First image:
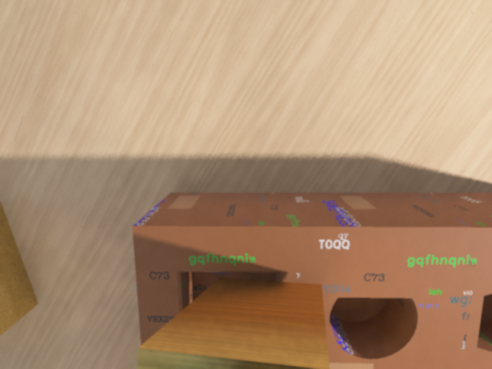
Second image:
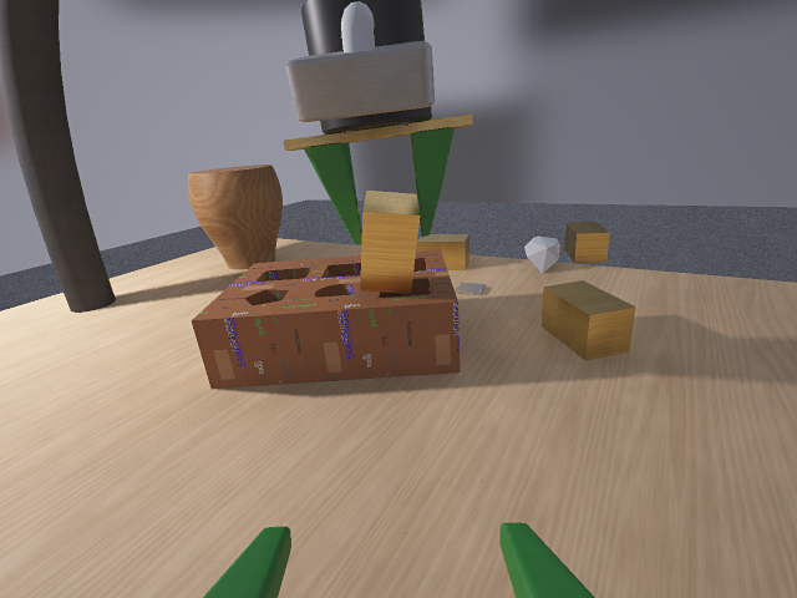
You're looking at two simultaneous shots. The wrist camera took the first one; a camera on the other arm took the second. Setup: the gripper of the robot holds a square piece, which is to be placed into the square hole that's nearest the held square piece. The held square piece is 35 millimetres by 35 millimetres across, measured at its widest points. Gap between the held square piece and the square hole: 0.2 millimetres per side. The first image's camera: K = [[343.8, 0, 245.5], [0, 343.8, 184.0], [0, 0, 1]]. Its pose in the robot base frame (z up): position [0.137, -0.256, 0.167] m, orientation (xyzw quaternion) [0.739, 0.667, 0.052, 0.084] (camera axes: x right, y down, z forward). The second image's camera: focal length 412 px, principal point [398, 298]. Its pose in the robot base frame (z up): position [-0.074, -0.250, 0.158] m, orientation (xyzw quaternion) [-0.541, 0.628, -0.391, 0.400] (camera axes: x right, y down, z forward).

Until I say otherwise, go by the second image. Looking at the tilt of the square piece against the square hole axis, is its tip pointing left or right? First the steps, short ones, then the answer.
Tip at [386, 278]
50 mm back along its center line: [391, 214]
If it were straight, that would be at [379, 209]
The difference has a component of 11.1 px right
At about 1.5 px/mm, that's 11.1 / 1.5 = 7.4 mm
Its rear end leans asin(7.4 / 50) = 9° that way, so its tip points left
So: left

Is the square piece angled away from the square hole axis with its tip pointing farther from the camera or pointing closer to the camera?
farther

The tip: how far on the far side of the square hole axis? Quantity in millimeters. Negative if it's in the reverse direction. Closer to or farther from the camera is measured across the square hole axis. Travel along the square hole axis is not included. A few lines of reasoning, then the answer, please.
The second image: tip at [386, 278], square hole at [405, 286]
The first image: tip at [268, 332], square hole at [230, 318]
Let g be the gap along the axis, d the offset away from the second image's camera, and s the offset to the right in the second image
s ≈ -13.7 mm
In the second image it looks 6.8 mm out along the axis: 0.94 g + 0.35 d + 0.01 s = 6.8
In the first image it looks 2.7 mm out along the axis: 0.54 g + 0.83 d + 0.15 s = 2.7
Solving: g = 6.9 mm, d = 1.2 mm
So: 1.2

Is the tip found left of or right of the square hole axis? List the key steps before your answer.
Tip at [386, 278], square hole at [405, 286]
Gap along the axis ≈ 6.9 mm
Pushed straight in, it lands at [387, 287]
Its miss has a component of 18.7 px left
Scale that way ≈ 1.37 px/mm
Offset = 18.7 / 1.37 = 13.6 mm
So: left
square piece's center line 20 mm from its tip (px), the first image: [259, 359]
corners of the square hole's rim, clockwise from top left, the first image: [179, 272], [279, 273], [278, 362], [184, 360]
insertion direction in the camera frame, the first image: [0.03, -0.19, 0.98]
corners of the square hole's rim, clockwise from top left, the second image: [382, 280], [428, 276], [431, 293], [380, 297]
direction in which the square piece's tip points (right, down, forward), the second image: [-0.08, 0.81, 0.58]
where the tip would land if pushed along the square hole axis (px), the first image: [268, 320]
